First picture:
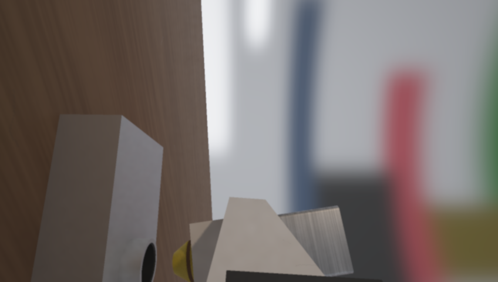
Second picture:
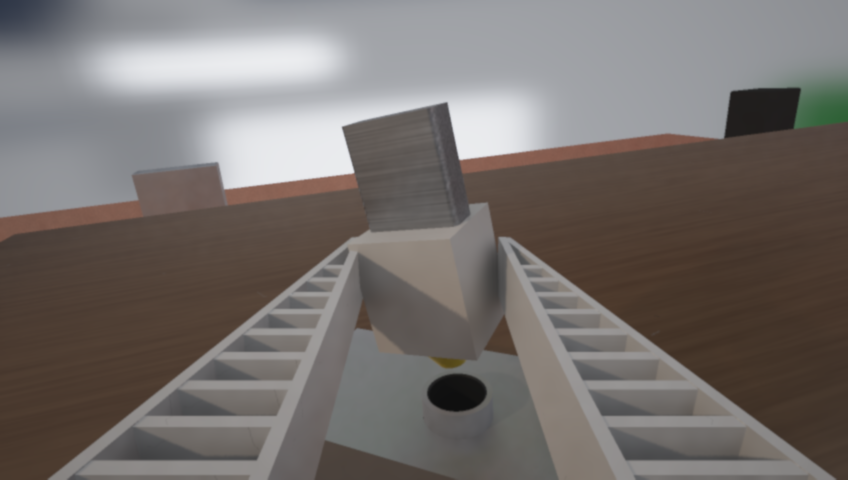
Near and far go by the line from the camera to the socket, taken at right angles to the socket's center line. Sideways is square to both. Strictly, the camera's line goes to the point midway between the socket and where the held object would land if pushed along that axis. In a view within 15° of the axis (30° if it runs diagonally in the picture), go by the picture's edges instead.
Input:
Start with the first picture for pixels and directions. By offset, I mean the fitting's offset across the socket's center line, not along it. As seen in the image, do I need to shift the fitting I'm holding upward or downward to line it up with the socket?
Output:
downward

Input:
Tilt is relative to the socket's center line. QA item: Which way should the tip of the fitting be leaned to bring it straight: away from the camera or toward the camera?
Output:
The tip should be leaned 5° toward the camera.

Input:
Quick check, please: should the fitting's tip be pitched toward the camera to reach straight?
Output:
Yes

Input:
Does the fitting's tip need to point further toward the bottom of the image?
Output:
No
